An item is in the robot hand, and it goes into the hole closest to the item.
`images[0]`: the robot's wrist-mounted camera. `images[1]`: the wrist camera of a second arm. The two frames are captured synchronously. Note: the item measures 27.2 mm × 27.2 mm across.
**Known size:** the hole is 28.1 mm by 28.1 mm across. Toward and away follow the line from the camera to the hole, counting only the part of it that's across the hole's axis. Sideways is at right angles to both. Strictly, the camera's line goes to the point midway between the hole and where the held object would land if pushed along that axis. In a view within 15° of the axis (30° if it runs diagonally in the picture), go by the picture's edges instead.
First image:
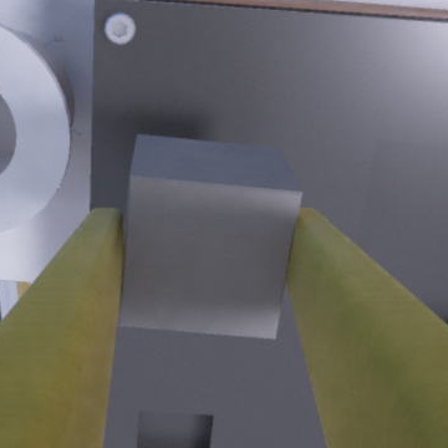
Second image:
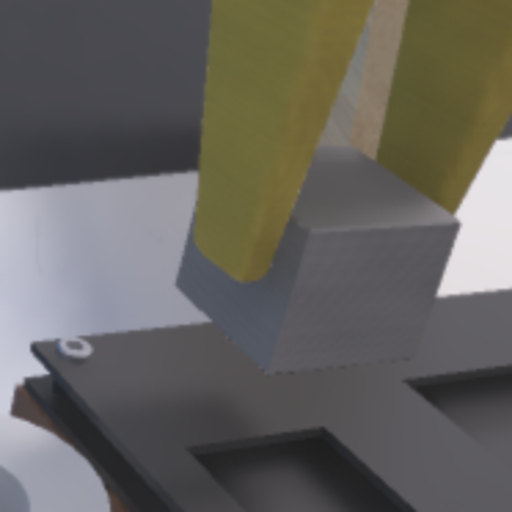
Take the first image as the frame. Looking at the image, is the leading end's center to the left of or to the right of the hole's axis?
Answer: right
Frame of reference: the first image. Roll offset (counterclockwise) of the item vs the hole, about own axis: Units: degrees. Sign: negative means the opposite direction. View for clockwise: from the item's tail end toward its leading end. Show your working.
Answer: Across its leading end, its midline runs from (133, 201) to (267, 213)
Matched to the hole, that would run from (133, 203) to (268, 211)
So it's rolled about 2° clockwise
Answer: -2
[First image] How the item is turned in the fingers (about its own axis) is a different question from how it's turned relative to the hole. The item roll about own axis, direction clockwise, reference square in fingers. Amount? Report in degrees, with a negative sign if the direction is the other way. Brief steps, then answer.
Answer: Across its leading end, its midline runs from (133, 201) to (267, 213)
Square in the fingers, that would run from (133, 207) to (268, 207)
So it's rolled about 6° clockwise
Answer: 6
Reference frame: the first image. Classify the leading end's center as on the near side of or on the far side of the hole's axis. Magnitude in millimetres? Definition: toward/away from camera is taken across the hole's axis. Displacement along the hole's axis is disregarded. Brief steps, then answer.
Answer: The first image: leading end at (201, 207), hole at (192, 228)
The second image: leading end at (291, 323), hole at (306, 486)
Let g be the gap along the axis, d the offset away from the first image's camera, and s the offset to the right in the first image
s ≈ 2.2 mm
In the first image it looks -3.9 mm out along the axis: 0.4 g + 0.92 d - 0.02 s = -3.9
In the second image it looks 23.7 mm out along the axis: 0.85 g - 0.31 d + 0.43 s = 23.7
Solving: g = 21.8 mm, d = -13.7 mm
Answer: near side, 13.7 mm
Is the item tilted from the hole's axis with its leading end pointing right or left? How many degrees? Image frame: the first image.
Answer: 0 degrees
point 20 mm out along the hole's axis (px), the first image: (194, 266)
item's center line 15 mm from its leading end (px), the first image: (204, 239)
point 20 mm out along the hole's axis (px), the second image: (341, 379)
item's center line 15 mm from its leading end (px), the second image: (316, 239)
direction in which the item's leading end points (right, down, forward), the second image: [-0.13, 0.86, 0.50]
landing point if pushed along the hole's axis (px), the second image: (257, 437)
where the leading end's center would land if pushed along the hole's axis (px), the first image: (197, 171)
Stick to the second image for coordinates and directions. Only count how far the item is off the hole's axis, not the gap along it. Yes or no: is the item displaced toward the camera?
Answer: No
